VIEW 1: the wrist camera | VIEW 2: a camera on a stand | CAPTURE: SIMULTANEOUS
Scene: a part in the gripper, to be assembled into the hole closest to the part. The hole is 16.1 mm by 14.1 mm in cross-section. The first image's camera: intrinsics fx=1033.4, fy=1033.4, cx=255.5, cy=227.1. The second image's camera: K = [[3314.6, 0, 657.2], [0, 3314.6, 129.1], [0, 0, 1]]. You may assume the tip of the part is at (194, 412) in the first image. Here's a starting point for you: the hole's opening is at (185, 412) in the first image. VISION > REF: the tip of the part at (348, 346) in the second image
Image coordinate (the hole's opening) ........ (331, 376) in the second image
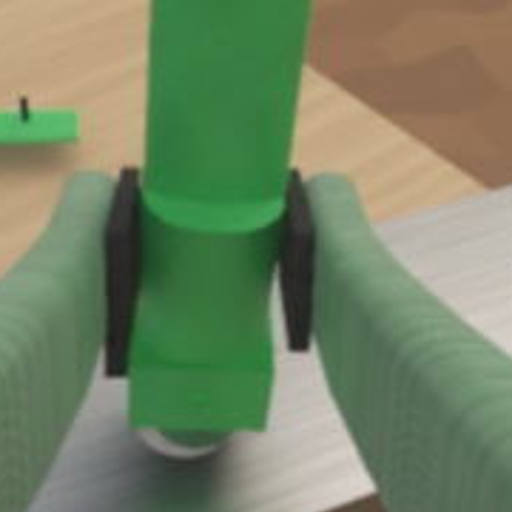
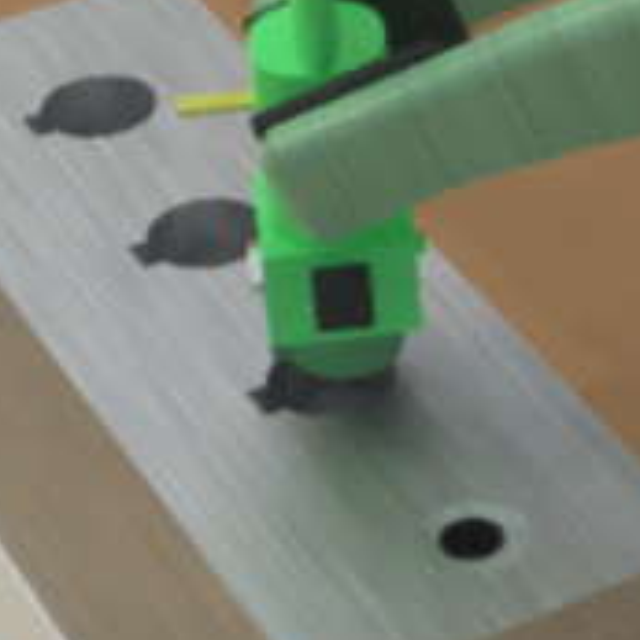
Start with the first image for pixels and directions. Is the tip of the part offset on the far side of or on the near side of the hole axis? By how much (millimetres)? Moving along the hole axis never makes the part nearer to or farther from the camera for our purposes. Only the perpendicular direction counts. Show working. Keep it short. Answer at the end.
The first image: leading end at (194, 412), hole at (185, 412)
The second image: leading end at (348, 346), hole at (331, 376)
Let g be the gap along the axis, d the offset away from the first image's camera, and s the offset to the right in the first image
s ≈ 1.3 mm
In the first image it looks 0.1 mm out along the axis: 0.61 g + 0.79 d - 0.01 s = 0.1
In the second image it looks 3.0 mm out along the axis: 0.8 g + 0.61 s = 3.0
Solving: g = 2.8 mm, d = -2.0 mm
=> near side, 2.0 mm

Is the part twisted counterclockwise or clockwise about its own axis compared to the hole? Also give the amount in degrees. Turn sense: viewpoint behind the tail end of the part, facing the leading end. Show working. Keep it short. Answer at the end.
Across its leading end, its midline runs from (150, 410) to (238, 413)
Matched to the hole, that would run from (153, 425) to (235, 400)
So it's rolled about 23° clockwise
=> clockwise, 23 degrees

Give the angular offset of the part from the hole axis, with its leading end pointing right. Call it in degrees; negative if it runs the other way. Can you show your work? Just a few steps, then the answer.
Leading end at (194, 412)
50 mm back along its center line: (222, 97)
If it were straight, that would be at (204, 100)
The difference has a component of 18.5 px right
At about 10.1 px/mm, that's 18.5 / 10.1 = 1.8 mm
Its tail end leans asin(1.8 / 50) = 2° that way, so its leading end points left
=> -2

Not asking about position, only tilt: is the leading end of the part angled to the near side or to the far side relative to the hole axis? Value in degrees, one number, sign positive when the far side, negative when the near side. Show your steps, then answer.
If it were straight, the part would be seen about 37° from end-on
It's seen about 38° from end-on
Its tail end leans 38 - 37 = 1° to the far side, so its leading end points to the near side
=> -1
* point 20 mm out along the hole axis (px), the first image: (187, 311)
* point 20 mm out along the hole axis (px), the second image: (317, 223)
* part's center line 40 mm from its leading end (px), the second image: (314, 22)
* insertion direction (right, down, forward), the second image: [0.02, 0.84, 0.55]
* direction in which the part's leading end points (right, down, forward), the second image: [0.04, 0.85, 0.52]
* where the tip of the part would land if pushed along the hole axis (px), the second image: (350, 367)
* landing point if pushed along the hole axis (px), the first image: (194, 425)

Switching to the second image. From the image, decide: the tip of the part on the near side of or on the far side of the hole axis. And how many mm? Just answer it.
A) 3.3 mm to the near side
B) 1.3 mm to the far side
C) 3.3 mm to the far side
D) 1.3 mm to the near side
B
